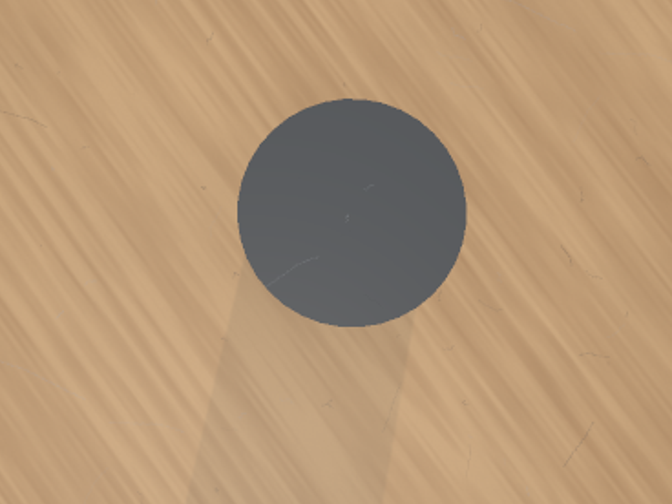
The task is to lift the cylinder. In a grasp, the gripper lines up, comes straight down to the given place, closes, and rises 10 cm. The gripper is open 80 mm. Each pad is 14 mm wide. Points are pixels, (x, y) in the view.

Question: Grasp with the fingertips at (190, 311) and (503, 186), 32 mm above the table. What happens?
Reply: It's held firmly, and lifts cleanly.
